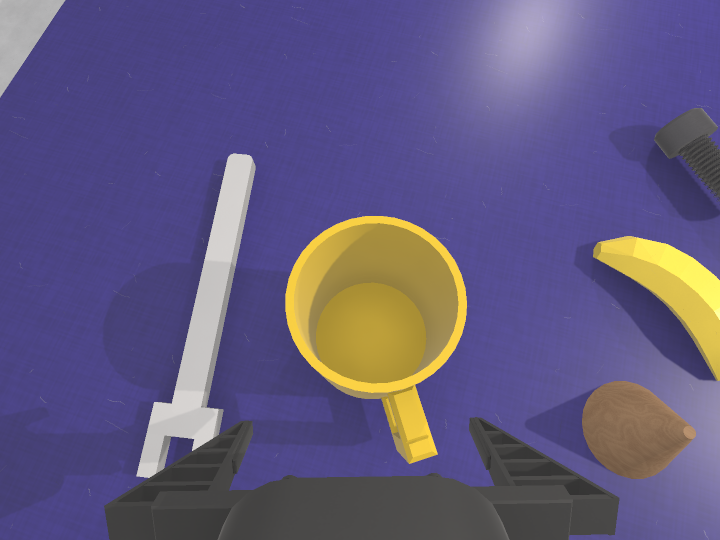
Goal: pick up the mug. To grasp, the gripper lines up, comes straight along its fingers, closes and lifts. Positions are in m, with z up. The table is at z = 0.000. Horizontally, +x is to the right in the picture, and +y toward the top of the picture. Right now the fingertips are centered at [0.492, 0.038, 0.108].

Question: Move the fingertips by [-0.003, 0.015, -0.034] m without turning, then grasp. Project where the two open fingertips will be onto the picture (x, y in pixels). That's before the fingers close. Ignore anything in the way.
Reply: [265, 388] and [440, 386]

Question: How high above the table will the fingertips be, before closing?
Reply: 0.074 m

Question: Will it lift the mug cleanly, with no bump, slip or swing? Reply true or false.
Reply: true

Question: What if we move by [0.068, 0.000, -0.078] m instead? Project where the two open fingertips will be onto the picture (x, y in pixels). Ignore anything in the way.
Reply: [419, 421] and [565, 419]

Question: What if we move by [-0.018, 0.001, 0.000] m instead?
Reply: [201, 423] and [417, 420]

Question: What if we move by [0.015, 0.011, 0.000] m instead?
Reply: [297, 395] and [509, 392]

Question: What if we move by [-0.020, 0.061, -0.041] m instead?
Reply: [241, 289] and [399, 287]

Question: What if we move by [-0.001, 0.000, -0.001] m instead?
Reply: [251, 426] and [466, 423]

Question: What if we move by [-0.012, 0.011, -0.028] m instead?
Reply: [240, 396] and [421, 393]

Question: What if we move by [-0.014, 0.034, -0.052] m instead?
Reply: [254, 349] and [409, 347]
